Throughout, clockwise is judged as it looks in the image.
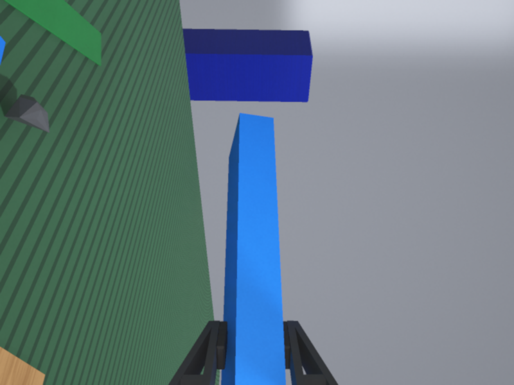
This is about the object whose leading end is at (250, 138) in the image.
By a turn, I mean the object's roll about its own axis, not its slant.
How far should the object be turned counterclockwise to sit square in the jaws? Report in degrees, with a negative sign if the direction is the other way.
12

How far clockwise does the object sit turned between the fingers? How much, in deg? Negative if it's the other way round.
12
